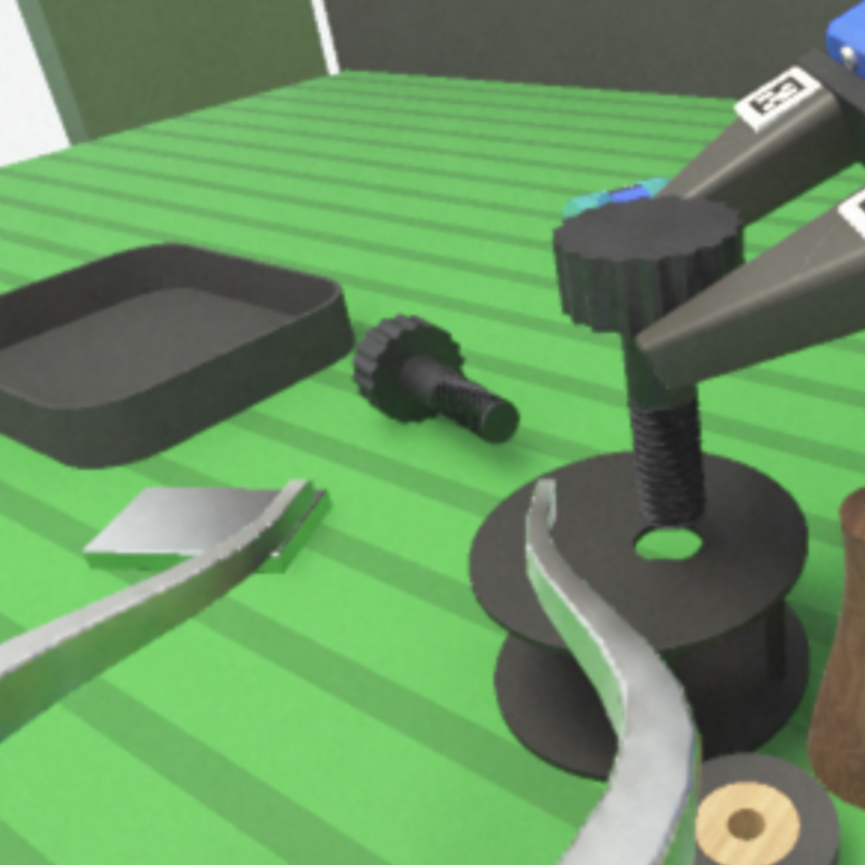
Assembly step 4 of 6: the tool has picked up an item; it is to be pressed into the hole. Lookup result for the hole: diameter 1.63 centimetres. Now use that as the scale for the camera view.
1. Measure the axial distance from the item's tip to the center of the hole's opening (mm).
7.4

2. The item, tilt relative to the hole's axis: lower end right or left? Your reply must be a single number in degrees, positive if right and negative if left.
0

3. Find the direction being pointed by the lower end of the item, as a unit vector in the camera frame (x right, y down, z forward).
[0.08, 0.85, 0.52]

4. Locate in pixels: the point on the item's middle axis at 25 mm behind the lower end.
[665, 419]

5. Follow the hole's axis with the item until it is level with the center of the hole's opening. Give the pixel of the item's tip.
[676, 538]

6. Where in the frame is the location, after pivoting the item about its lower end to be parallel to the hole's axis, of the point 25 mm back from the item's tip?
[665, 419]

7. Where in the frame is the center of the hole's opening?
[667, 540]

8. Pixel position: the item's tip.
[673, 512]
